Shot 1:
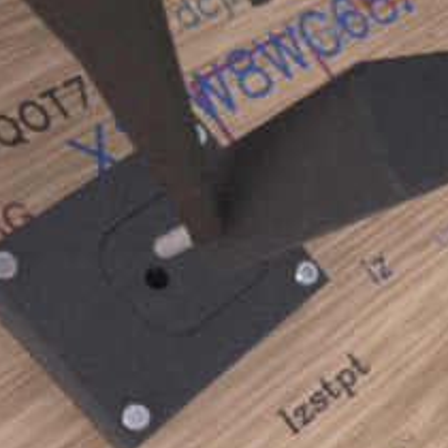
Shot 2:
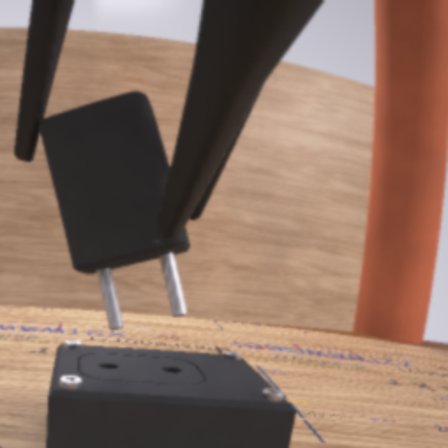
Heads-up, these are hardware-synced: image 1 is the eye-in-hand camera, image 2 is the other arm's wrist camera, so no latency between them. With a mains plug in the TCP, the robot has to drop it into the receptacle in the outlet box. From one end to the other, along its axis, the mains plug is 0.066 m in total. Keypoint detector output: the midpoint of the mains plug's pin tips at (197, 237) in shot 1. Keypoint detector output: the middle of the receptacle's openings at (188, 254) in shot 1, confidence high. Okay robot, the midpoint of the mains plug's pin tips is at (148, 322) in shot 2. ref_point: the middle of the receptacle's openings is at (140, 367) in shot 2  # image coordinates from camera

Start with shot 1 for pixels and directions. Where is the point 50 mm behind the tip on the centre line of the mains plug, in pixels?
(362, 154)
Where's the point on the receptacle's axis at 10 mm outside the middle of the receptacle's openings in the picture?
(198, 240)
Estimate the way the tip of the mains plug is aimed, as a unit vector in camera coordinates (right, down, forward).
[-0.67, 0.15, 0.72]
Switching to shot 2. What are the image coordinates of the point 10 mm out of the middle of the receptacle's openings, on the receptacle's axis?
(143, 334)
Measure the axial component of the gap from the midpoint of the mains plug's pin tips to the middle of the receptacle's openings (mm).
13.7 mm
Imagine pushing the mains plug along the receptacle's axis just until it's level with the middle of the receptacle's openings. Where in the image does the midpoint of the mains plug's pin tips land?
(144, 368)
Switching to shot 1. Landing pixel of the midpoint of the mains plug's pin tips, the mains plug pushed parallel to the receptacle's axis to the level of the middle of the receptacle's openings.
(184, 256)
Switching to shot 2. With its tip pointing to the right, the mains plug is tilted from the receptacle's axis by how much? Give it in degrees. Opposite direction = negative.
+17
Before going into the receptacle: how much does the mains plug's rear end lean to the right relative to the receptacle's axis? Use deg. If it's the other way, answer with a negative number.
-17
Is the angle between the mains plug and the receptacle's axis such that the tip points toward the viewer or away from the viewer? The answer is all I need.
toward
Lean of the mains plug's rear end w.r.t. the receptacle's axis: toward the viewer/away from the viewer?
away
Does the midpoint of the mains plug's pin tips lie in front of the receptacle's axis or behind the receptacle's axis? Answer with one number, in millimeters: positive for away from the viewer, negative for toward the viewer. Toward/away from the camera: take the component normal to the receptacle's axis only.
-0.1
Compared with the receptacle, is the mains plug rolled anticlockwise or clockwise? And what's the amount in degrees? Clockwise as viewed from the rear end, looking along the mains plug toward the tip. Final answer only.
clockwise, 15°
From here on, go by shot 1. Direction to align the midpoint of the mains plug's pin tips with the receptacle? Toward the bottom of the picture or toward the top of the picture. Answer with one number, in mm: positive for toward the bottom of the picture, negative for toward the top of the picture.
-0.6
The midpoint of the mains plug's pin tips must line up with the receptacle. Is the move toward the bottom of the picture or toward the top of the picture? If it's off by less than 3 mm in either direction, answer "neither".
neither
